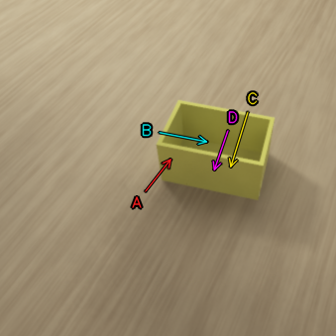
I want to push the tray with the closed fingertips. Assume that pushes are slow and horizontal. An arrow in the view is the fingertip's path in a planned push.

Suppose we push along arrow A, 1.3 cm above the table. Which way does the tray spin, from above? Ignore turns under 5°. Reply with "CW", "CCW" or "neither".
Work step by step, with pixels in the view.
The push goes from (145, 191) to (170, 159).
In the view, it goes mostly up.
The center of mass is at (217, 152). Projected to the push's height, it's at (217, 158).
The push's line passes left of the center of mass.
Pushing up, left of the center of mass, turns it clockwise.
Answer: CW
